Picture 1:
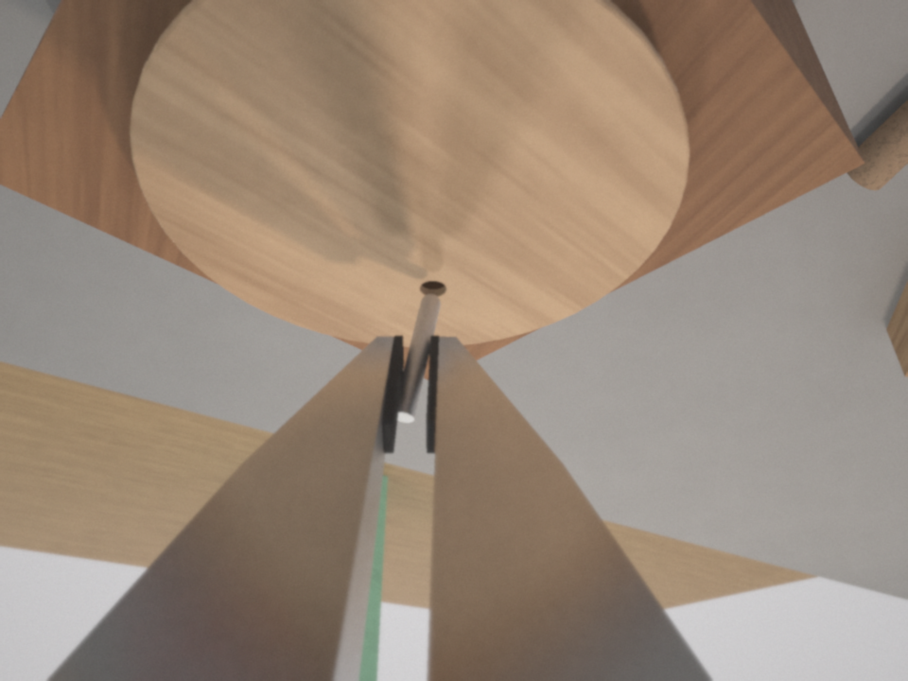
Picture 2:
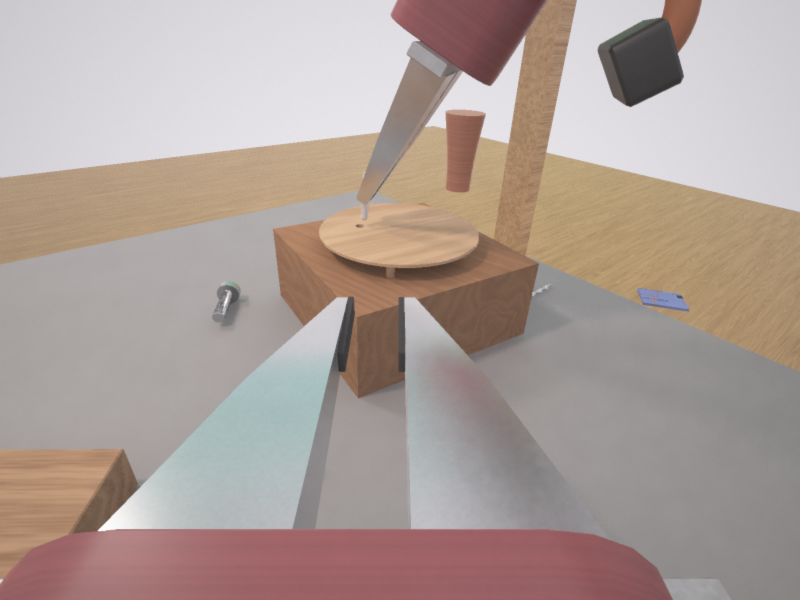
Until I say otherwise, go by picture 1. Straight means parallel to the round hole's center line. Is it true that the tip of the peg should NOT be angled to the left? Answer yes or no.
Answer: no
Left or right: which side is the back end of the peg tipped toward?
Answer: Left
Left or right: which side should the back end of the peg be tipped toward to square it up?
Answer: Right
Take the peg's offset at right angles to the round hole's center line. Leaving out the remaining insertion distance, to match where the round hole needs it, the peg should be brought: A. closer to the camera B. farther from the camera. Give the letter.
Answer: B
